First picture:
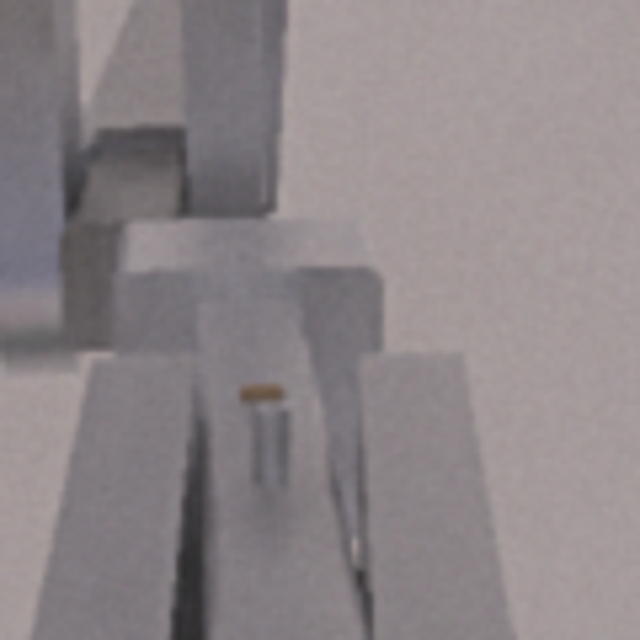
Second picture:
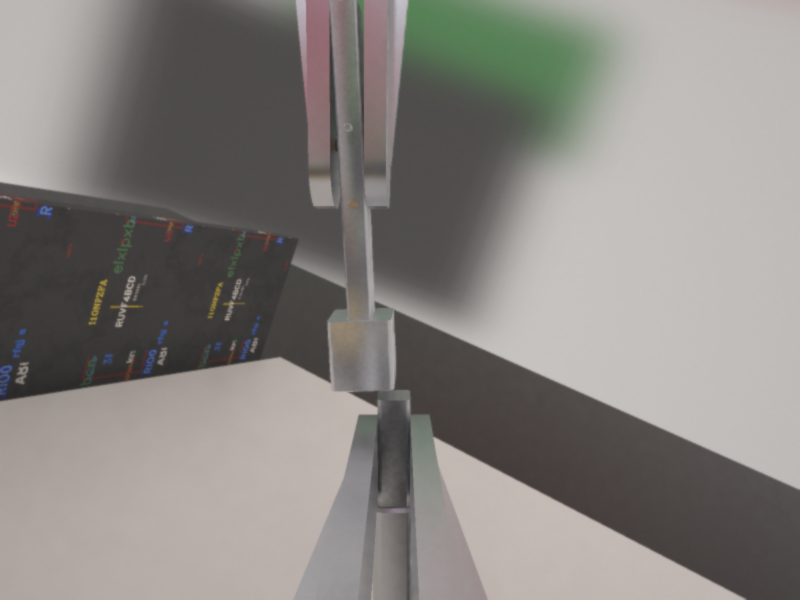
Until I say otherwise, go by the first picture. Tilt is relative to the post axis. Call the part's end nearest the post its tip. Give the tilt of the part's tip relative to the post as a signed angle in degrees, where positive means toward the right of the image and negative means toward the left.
-2.2°
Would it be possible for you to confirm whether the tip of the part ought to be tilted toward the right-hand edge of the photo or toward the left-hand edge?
It ought to be tilted toward the right-hand edge.
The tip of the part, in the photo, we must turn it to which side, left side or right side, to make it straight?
right
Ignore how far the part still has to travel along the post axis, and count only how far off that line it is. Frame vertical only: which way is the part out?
Toward the bottom
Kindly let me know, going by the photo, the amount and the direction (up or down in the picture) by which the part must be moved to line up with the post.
Up, 2.5 mm
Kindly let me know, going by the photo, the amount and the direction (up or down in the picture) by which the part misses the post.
Down, 2.5 mm
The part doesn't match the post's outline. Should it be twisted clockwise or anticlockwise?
anticlockwise
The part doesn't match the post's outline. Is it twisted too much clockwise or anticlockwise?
clockwise
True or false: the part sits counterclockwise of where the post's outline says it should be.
False.
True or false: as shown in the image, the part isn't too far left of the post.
True
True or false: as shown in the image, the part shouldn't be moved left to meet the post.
False
